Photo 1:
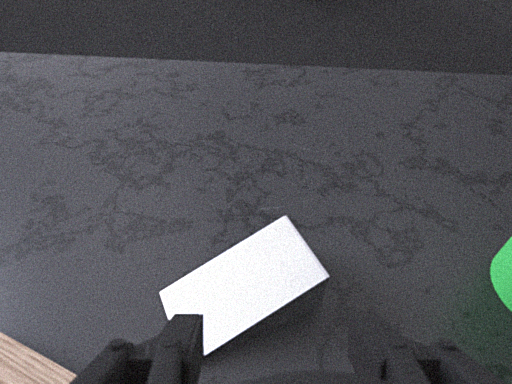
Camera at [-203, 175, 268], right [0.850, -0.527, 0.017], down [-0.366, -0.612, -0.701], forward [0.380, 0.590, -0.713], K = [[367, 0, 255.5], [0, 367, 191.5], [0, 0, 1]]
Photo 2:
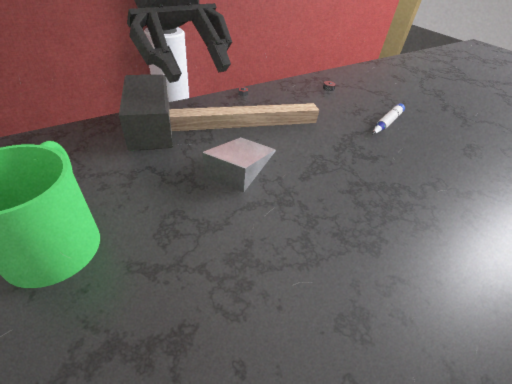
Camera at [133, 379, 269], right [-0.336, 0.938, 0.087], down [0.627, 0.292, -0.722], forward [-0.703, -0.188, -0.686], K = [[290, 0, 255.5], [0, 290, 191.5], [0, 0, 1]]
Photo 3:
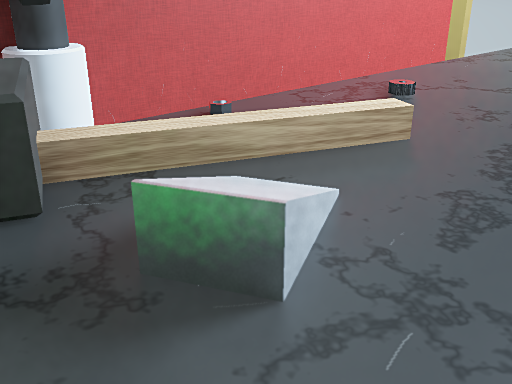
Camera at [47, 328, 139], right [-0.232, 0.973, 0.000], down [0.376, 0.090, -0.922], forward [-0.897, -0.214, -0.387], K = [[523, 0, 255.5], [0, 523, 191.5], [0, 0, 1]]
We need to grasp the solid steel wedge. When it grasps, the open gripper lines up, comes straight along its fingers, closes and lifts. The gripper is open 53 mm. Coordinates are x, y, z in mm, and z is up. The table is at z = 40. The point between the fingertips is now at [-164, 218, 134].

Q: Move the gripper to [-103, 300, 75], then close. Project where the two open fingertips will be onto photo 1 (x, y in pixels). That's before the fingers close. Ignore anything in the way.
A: [239, 224] and [317, 224]

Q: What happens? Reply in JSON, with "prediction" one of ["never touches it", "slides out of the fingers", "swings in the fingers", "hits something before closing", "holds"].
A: {"prediction": "slides out of the fingers"}

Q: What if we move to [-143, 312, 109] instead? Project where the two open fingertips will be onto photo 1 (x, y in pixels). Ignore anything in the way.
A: [170, 201] and [260, 201]

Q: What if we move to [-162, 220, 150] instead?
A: [205, 308] and [359, 309]
